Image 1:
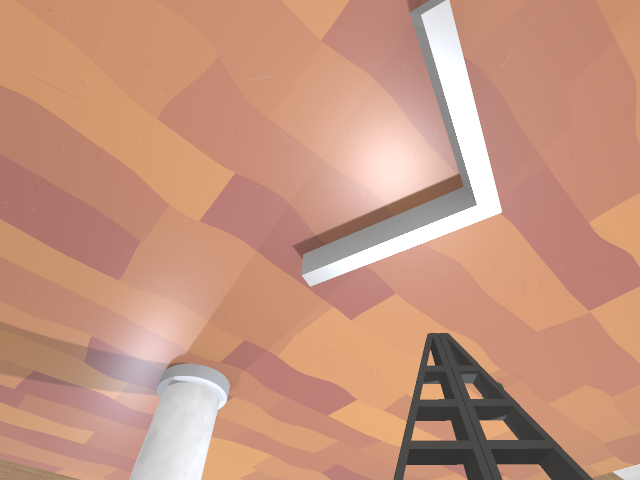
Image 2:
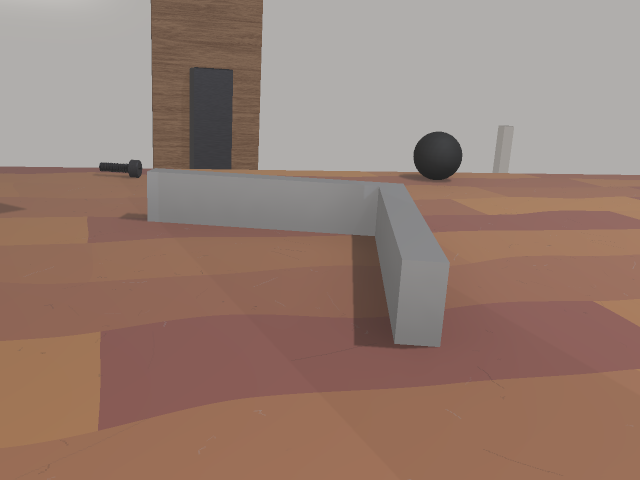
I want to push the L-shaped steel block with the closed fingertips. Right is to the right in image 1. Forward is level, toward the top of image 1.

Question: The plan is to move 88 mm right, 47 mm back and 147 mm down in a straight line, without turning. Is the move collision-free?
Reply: Yes
